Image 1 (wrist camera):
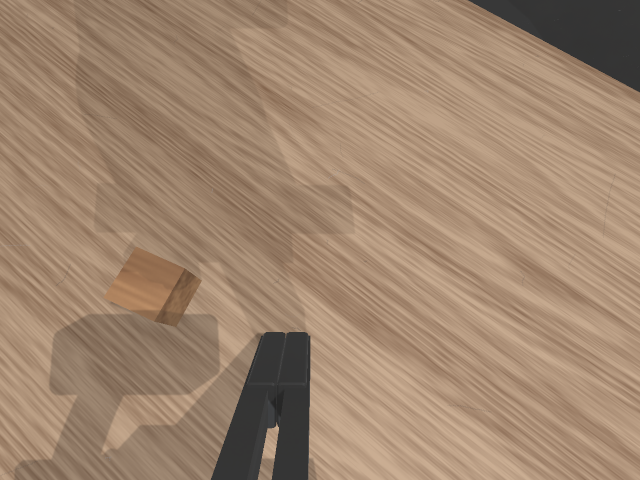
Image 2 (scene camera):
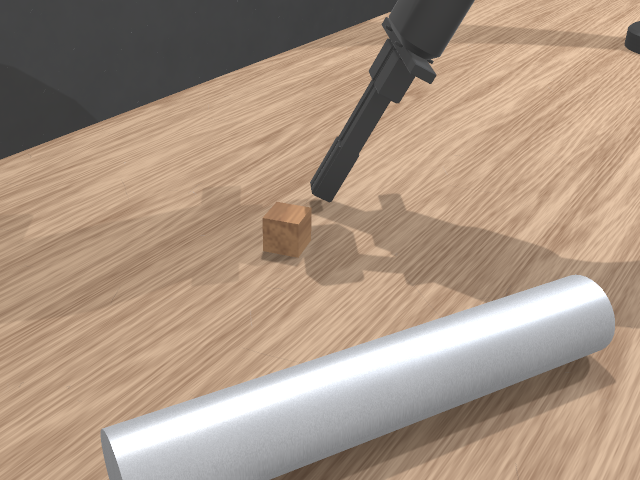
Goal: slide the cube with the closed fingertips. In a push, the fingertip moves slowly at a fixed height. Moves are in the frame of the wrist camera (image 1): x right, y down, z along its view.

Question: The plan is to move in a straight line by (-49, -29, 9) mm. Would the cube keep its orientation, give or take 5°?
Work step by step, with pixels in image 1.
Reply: The push goes from (286, 349) to (165, 270).
In image 1, it goes mostly left.
The center of mass is at (156, 288).
The push's line passes above the center of mass.
Pushing left, above the center of mass, turns it counterclockwise.
Answer: No.

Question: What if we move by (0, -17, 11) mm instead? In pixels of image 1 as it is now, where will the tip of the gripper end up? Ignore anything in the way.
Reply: (288, 300)

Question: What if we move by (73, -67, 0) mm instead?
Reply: (481, 170)
